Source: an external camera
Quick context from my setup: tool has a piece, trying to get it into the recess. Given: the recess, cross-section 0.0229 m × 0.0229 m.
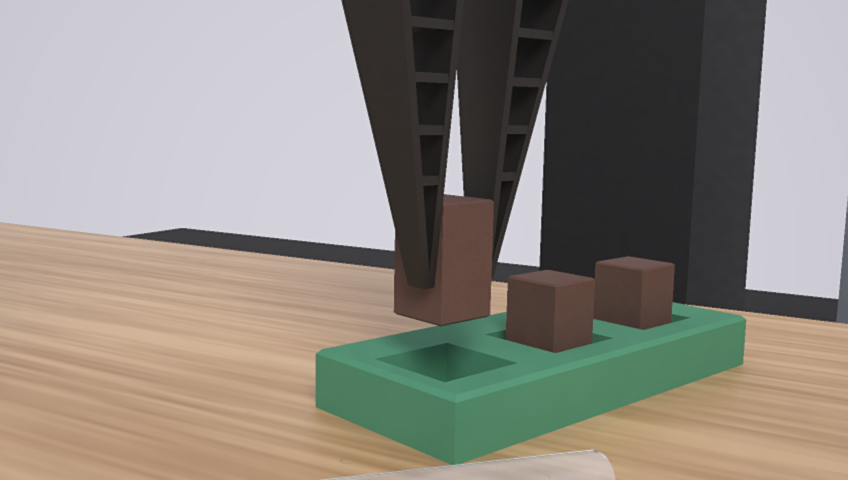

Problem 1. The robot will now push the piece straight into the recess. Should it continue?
Yes. It's lined up and straight, so guide it straight in.

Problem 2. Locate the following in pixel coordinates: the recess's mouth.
(446,361)

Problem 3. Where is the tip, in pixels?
(441,315)

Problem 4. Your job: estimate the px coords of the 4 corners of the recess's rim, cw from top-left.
(374,358), (447,342), (518,363), (444,382)

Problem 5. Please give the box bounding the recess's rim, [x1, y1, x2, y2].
[374, 342, 518, 382]

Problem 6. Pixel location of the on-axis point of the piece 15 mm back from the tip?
(443,250)

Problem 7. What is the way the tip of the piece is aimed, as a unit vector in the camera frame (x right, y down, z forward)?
[-0.02, 0.99, 0.15]

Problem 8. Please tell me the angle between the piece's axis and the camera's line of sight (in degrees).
77

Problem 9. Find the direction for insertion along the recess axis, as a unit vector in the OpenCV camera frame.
[-0.02, 0.99, 0.15]

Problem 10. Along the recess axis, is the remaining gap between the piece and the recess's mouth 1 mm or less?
No

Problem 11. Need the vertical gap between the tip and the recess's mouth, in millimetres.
10.1

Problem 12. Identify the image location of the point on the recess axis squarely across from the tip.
(447,317)

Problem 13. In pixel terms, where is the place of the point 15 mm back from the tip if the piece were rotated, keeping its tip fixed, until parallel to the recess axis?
(443,250)

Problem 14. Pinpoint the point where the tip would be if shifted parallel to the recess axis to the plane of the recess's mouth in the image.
(440,359)

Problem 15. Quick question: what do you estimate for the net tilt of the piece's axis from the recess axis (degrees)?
0
